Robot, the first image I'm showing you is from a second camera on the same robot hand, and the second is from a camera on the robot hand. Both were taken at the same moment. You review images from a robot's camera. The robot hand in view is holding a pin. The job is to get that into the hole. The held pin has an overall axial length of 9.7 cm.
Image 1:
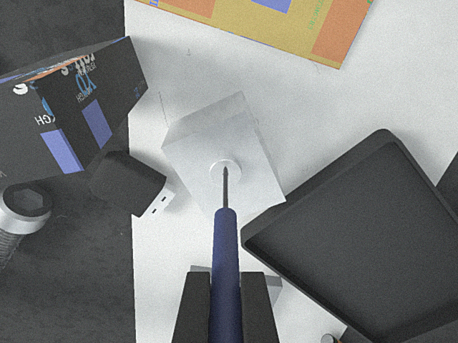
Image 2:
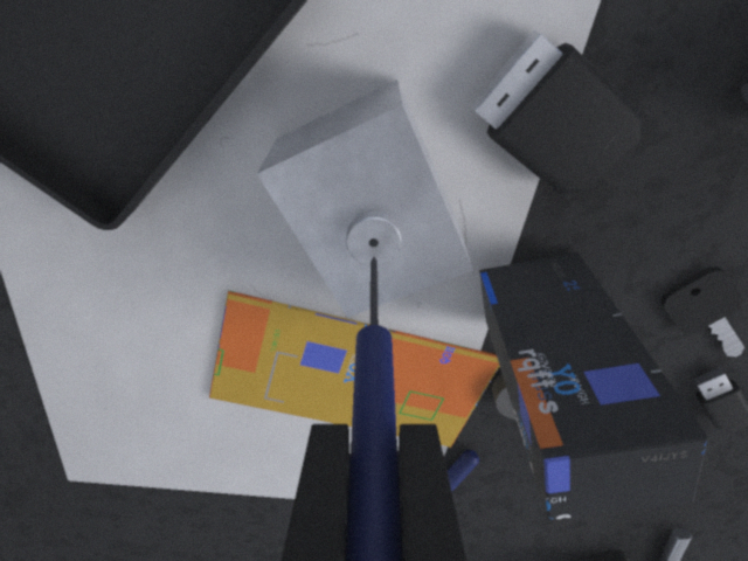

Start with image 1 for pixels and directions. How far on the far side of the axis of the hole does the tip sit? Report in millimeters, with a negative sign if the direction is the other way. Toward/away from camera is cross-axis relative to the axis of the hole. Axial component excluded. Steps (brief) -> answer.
Image 1: tip at (225, 166), hole at (225, 174)
Image 2: tip at (374, 256), hole at (373, 242)
Let g be the gap along the axis, d the offset away from image 1's camera, and s the offset to the right in image 1
s ≈ -0.1 mm
In image 1 it looks -3.9 mm out along the axis: 0.53 g + 0.85 d = -3.9
In image 2 it looks 4.2 mm out along the axis: 0.49 g - 0.87 d = 4.2
Solving: g = 0.2 mm, d = -4.7 mm
So: -4.7
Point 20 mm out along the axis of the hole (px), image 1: (225, 197)
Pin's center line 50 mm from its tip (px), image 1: (225, 238)
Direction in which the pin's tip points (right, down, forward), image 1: [0.00, -0.53, 0.85]
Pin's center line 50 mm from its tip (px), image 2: (374, 374)
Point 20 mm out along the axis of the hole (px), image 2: (373, 279)
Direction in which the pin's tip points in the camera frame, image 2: [0.00, -0.53, 0.85]
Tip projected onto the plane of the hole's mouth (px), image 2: (374, 256)
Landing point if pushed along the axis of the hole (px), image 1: (225, 166)
